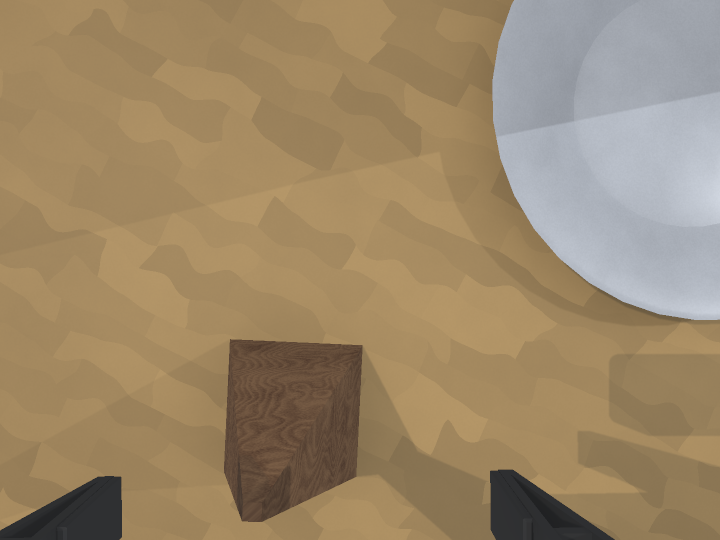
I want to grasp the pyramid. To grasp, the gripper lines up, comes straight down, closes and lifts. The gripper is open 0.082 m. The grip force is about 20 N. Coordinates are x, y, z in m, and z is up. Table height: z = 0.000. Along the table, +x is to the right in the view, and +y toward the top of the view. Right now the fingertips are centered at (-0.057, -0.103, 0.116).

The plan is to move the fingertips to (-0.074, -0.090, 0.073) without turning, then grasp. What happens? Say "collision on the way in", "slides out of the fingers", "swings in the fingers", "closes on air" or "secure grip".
closes on air

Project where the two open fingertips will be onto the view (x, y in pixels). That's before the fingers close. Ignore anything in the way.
(129, 398) and (397, 394)

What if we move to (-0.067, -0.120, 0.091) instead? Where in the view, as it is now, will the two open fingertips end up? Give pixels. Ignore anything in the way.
(125, 527) and (426, 522)

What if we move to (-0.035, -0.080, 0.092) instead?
(242, 380) and (545, 376)

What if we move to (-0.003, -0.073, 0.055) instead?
(359, 334) and (597, 332)

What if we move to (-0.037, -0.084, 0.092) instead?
(235, 393) and (536, 389)
